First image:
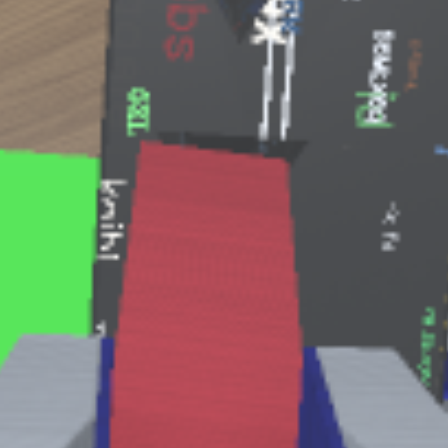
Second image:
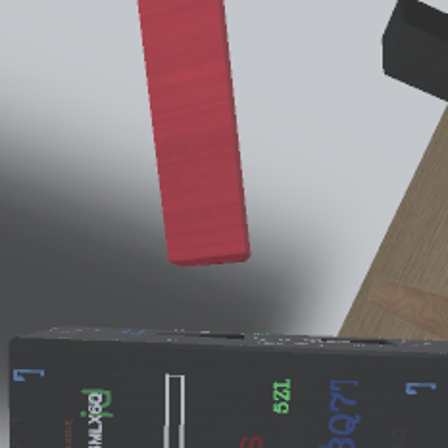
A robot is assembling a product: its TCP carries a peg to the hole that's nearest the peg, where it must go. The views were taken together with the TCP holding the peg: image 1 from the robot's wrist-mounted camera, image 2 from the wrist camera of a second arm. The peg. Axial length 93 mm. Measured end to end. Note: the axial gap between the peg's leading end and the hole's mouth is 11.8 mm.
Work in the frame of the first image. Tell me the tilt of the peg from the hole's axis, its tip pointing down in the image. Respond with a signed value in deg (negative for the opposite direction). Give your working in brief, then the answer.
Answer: Tip at [208, 187]
50 mm back along its center line: [203, 366]
If it were straight, that would be at [214, 289]
The difference has a component of 77.5 px down in the image
At about 11.6 px/mm, that's 77.5 / 11.6 = 6.7 mm
Its rear end leans asin(6.7 / 50) = 8° that way, so its tip points up in the image
Answer: -8
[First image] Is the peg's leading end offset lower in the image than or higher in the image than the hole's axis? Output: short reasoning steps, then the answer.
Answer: Tip at [208, 187], hole at [228, 179]
Gap along the axis ≈ 11.8 mm
Pushed straight in, it lands at [206, 169]
Its miss has a component of 10.4 px up in the image
Scale that way ≈ 9.05 px/mm
Offset = 10.4 / 9.05 = 1.1 mm
Answer: Higher
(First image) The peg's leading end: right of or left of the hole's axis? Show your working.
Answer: Tip at [208, 187], hole at [228, 179]
Gap along the axis ≈ 11.8 mm
Pushed straight in, it lands at [206, 169]
Its miss has a component of 21.9 px left
Scale that way ≈ 9.15 px/mm
Offset = 21.9 / 9.15 = 2.4 mm
Answer: Left
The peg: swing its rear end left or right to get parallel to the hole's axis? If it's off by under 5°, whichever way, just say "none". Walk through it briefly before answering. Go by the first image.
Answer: Tip at [208, 187]
50 mm back along its center line: [203, 366]
If it were straight, that would be at [214, 289]
The difference has a component of 10.8 px left
At about 11.92 px/mm, that's 10.8 / 11.92 = 0.9 mm
Its rear end leans asin(0.9 / 50) = 1° that way, so its tip points right
Answer: none
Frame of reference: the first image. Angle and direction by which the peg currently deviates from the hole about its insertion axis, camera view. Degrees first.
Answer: 4° clockwise
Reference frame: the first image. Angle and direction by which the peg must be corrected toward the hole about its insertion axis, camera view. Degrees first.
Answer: 4° counterclockwise
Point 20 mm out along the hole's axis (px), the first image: [232, 212]
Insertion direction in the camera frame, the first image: [0.01, -0.24, 0.97]
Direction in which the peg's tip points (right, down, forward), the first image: [0.03, -0.37, 0.93]
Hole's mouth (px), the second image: [214, 335]
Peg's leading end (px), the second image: [222, 263]
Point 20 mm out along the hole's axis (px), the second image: [217, 210]
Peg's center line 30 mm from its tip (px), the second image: [201, 72]
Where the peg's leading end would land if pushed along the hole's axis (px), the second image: [220, 335]
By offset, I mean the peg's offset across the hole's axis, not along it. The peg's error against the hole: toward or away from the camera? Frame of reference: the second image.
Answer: Away
